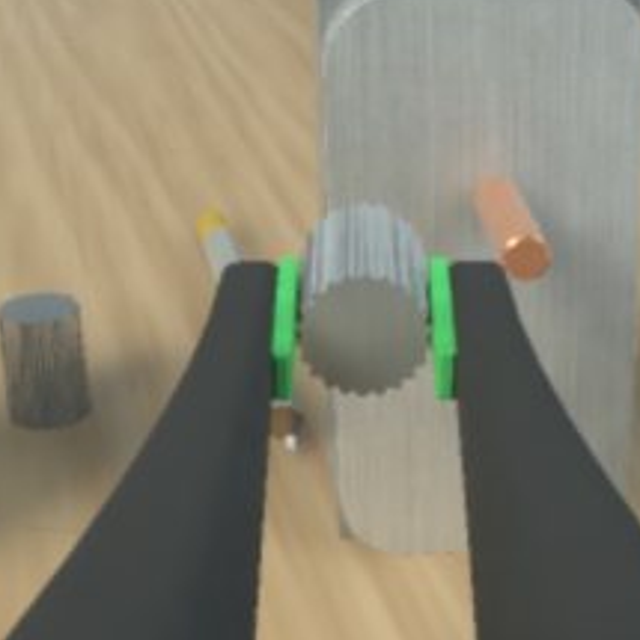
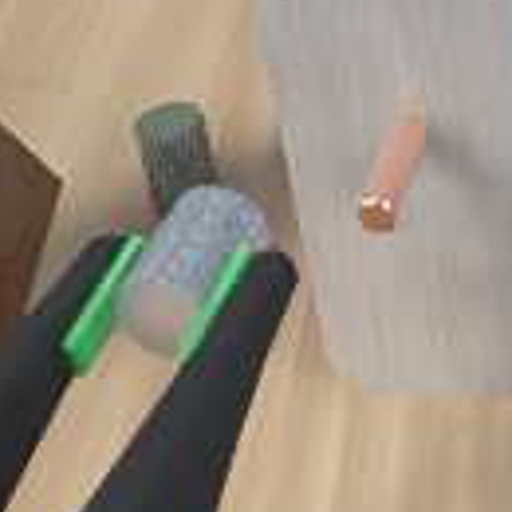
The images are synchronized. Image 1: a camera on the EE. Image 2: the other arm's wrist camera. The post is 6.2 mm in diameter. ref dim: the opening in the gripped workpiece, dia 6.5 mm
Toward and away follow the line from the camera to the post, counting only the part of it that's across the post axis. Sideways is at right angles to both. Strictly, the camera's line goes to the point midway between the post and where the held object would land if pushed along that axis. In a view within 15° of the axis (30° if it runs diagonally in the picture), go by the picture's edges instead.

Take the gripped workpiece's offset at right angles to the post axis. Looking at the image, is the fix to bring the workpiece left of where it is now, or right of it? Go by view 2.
The fix is to bring it right.

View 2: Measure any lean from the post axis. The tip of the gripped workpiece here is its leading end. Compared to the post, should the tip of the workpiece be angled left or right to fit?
Left.

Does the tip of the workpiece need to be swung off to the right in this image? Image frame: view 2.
No.

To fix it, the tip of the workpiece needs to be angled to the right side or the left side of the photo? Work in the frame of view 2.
It needs to be angled to the left side.

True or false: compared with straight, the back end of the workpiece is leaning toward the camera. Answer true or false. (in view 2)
false

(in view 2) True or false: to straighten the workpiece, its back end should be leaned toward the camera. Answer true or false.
true

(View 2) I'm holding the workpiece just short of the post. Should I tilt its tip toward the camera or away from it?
Away from the camera.
